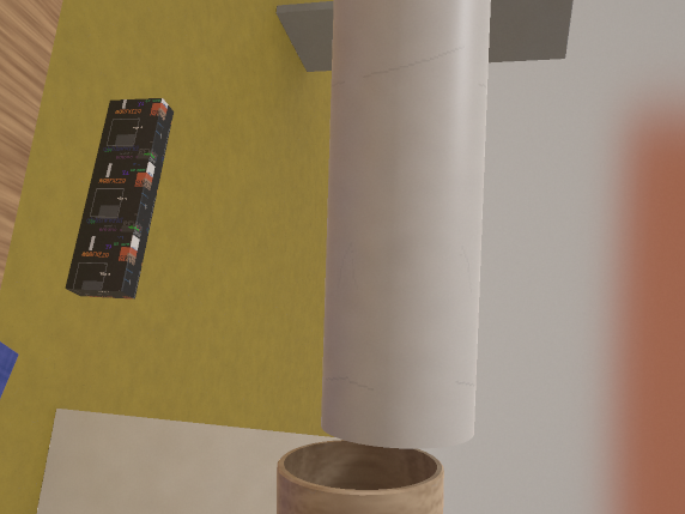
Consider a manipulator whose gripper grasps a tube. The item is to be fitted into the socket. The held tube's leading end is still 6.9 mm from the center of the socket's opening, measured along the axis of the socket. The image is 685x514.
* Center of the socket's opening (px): (360, 462)
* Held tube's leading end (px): (396, 427)
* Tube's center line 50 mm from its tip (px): (405, 159)
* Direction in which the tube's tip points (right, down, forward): [-0.03, 1.00, 0.04]
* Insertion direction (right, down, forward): [-0.01, 1.00, 0.06]
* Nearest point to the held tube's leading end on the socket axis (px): (360, 426)
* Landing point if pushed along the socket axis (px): (395, 464)
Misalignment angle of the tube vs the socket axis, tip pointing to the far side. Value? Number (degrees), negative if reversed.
-1
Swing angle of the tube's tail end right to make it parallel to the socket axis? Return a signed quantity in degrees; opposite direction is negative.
-1
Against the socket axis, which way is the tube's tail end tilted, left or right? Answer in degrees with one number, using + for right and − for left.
1
